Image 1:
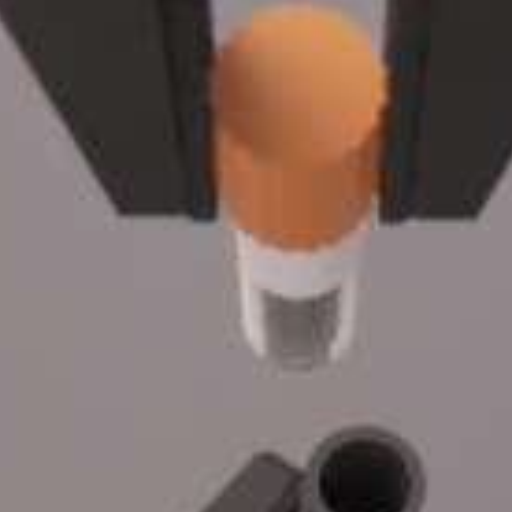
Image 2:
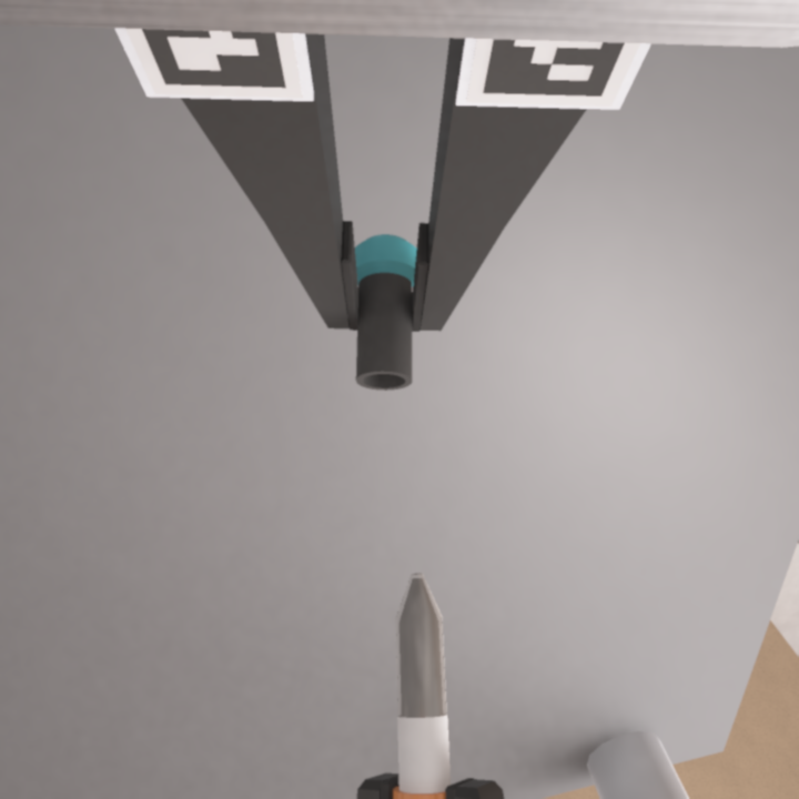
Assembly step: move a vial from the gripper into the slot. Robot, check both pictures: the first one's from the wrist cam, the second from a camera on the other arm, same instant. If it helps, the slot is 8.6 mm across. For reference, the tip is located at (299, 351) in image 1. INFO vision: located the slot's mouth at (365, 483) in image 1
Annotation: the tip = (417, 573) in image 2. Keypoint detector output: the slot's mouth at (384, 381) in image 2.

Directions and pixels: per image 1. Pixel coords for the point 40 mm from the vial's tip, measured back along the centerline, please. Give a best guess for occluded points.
(297, 129)
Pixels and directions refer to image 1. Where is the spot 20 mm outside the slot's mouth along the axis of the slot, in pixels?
(384, 414)
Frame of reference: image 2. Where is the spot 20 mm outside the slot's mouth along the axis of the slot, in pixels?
(382, 480)
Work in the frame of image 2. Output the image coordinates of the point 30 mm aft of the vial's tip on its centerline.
(424, 767)
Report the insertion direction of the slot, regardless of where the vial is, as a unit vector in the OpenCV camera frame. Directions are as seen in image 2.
[0.01, -0.95, 0.31]
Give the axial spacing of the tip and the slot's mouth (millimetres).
37.4 mm
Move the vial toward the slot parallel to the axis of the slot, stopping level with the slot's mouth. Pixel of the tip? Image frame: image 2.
(416, 372)
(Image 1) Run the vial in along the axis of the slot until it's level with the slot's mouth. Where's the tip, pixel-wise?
(278, 491)
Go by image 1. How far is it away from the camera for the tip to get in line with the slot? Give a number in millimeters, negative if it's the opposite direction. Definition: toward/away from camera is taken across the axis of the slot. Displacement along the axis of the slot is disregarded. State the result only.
2.5
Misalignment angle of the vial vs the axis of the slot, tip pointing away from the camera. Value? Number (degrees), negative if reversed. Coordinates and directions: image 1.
2
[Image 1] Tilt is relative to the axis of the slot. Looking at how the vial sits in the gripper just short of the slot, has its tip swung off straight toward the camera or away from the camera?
Its tip has swung 2° away from the camera.
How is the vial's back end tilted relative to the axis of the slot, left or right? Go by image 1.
Left
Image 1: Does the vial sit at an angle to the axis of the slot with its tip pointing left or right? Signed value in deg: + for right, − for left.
3
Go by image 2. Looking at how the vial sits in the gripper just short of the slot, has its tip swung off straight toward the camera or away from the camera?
Its tip has swung 3° away from the camera.
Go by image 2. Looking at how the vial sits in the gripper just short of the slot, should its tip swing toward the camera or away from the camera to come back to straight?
Its tip should swing 3° toward the camera.
